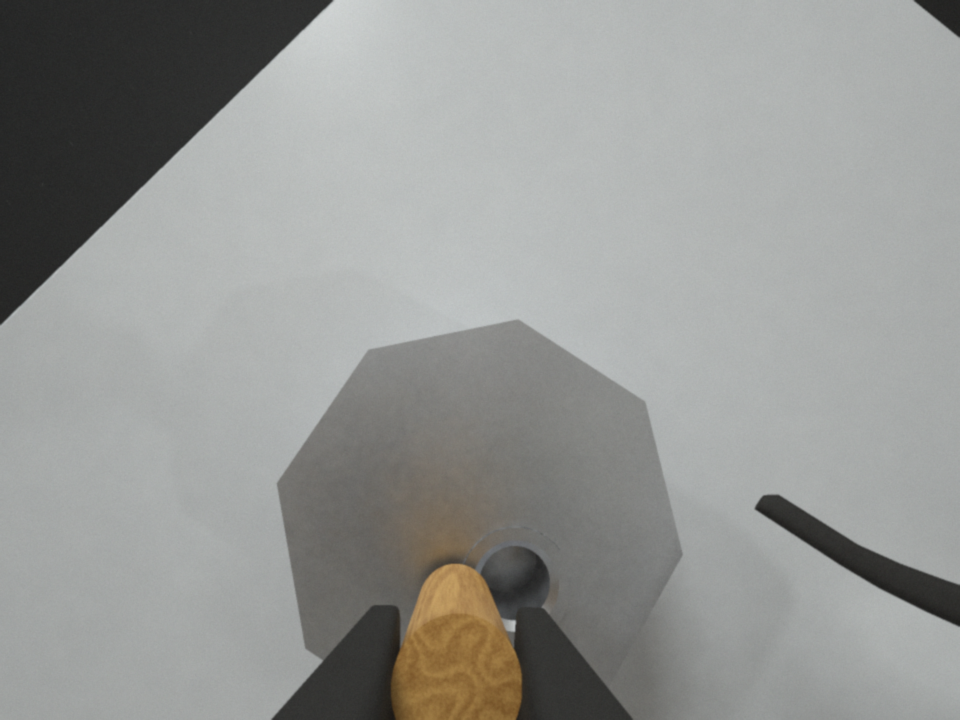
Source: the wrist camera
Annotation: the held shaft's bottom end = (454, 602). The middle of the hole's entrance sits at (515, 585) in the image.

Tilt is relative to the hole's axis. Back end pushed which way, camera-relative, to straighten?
Away from the camera.

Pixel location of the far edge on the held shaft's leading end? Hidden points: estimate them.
(462, 641)

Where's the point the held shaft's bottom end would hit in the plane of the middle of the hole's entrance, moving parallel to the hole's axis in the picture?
(454, 597)

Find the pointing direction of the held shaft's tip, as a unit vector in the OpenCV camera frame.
[-0.05, 0.28, 0.96]

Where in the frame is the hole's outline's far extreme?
(523, 622)

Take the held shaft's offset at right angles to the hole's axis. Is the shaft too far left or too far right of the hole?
left

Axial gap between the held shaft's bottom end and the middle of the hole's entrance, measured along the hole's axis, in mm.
3.2 mm

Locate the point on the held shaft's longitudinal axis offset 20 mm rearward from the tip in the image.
(455, 625)

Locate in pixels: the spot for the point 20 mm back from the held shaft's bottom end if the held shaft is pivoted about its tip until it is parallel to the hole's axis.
(456, 647)

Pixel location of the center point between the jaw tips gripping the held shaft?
(457, 650)

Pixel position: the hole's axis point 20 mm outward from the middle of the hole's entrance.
(530, 624)

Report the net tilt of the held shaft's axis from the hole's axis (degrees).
10
